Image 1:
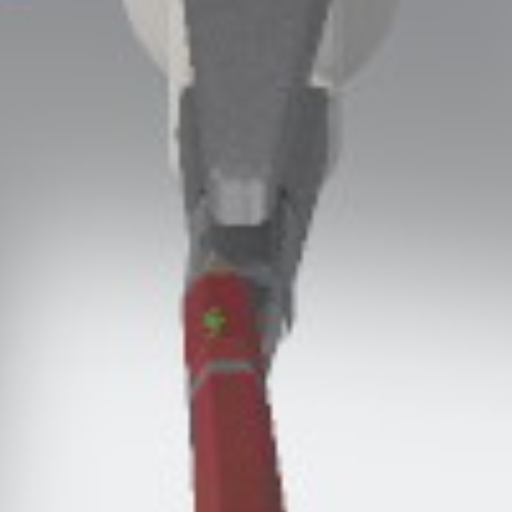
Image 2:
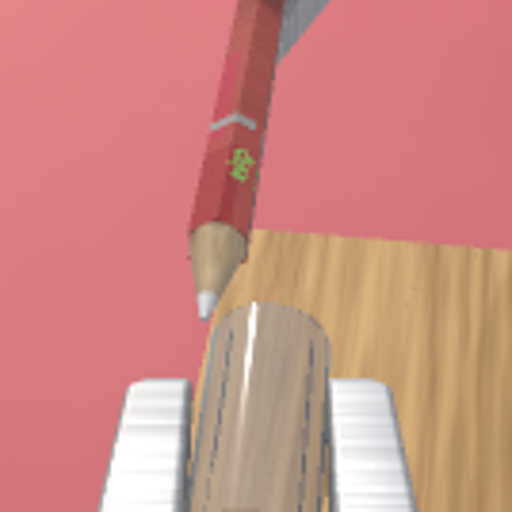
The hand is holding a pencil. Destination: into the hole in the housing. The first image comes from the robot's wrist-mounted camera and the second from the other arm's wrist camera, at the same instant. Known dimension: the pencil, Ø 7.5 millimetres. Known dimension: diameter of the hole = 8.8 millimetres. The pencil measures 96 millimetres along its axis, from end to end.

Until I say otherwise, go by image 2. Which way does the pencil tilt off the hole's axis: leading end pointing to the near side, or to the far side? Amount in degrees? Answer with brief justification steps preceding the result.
Leading end at [204, 319]
50 mm back along its center line: [250, 67]
If it were straight, that would be at [249, 41]
The difference has a component of 25.0 px to the far side
At about 6.2 px/mm, that's 25.0 / 6.2 = 4.0 mm
Its tail end leans asin(4.0 / 50) = 5° that way, so its leading end points to the near side
Answer: 5 degrees to the near side

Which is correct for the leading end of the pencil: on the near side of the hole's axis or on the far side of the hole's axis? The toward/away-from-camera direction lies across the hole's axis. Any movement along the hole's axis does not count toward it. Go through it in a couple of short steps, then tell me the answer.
Image 2: leading end at [204, 319], hole at [270, 344]
Image 1: leading end at [213, 254], hole at [237, 313]
Let g be the gap along the axis, d the offset away from image 2's camera, and s the offset to the right in image 2
s ≈ -7.1 mm
In image 2 it looks 1.7 mm out along the axis: 0.72 g - 0.7 d - 0.02 s = 1.7
In image 1 it looks -3.0 mm across the axis (right is positive): 0.99 d + 0.14 s = -3.0
Solving: g = 0.2 mm, d = -2.0 mm
Answer: near side

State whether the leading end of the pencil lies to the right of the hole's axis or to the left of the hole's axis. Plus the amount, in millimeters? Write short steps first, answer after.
Leading end at [204, 319], hole at [270, 344]
Gap along the axis ≈ 0.2 mm
Pushed straight in, it lands at [203, 320]
Its miss has a component of 69.5 px left
Scale that way ≈ 9.77 px/mm
Offset = 69.5 / 9.77 = 7.1 mm
Answer: 7.1 mm left
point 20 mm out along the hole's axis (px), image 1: [232, 401]
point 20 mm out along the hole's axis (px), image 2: [284, 213]
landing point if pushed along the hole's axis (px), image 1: [213, 253]

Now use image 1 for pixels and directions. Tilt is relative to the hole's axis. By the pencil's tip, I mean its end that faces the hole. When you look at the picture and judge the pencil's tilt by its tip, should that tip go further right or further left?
The tip should go further right.

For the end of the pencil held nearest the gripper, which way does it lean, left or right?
right
